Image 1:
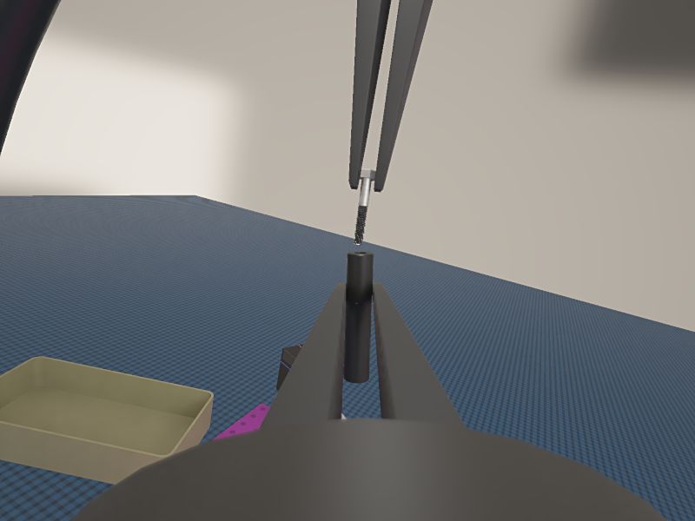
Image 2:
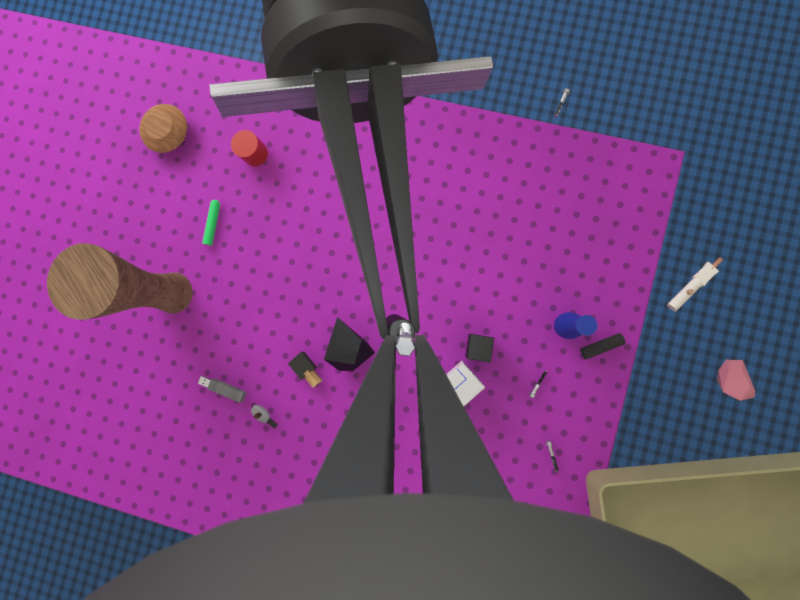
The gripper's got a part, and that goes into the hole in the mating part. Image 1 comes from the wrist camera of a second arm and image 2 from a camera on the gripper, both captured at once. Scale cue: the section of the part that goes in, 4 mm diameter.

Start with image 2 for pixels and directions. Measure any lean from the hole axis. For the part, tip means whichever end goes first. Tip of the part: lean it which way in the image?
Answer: Left

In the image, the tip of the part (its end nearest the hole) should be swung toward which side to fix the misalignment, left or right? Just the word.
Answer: left

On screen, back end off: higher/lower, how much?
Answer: Lower, 9°

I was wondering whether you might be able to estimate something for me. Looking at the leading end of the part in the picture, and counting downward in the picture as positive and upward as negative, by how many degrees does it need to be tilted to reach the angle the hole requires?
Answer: +9°

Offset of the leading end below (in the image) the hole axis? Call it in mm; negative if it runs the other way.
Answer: -2
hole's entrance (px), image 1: [360, 252]
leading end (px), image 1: [357, 245]
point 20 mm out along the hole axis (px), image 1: [362, 201]
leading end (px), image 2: [404, 327]
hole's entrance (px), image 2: [402, 332]
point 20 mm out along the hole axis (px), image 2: [406, 336]
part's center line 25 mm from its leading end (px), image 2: [405, 343]
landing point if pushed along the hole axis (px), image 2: [404, 326]
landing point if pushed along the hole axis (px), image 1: [357, 253]
